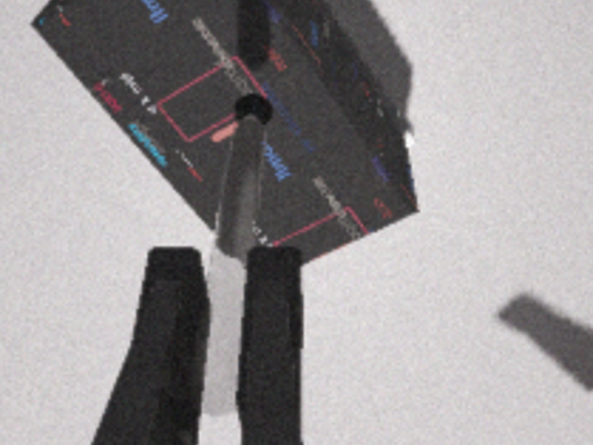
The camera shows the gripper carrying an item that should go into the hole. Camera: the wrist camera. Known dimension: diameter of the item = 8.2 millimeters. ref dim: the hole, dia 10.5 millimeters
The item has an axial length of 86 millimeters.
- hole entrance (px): [253, 110]
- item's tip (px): [251, 118]
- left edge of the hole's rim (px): [233, 108]
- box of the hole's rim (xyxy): [233, 93, 272, 127]
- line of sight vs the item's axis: 31 deg
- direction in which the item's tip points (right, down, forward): [0.02, -0.63, 0.78]
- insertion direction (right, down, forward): [0.02, -0.63, 0.78]
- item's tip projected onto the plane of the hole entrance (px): [255, 93]
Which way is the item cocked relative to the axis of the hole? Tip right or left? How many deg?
0 deg
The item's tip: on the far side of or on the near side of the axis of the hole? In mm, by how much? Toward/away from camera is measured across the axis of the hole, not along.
near side, 5 mm
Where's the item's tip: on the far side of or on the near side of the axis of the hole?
near side
